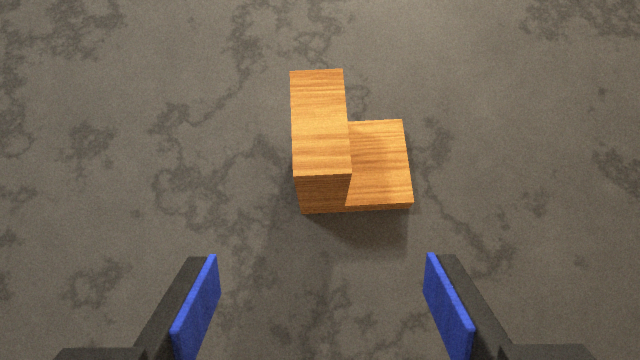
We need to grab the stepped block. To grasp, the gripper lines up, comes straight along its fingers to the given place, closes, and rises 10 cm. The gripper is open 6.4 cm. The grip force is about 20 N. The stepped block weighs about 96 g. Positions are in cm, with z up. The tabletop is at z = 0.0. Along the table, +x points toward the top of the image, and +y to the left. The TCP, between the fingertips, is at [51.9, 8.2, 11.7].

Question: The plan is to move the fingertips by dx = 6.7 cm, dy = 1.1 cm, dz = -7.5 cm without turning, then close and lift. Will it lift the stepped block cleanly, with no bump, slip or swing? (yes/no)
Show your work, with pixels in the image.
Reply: Open fingertips: [245, 164] and [357, 163]
Their height above the table: 4.3 cm
Way in: clear.
The fingers overlap it by 3.5 cm from their tips.
Width at the pads: 3.0 cm
Once gripped, the pads press on it head-on.
Weight: about 96 g
Center of mass: [333, 153]
The pads can hold that.
Answer: yes
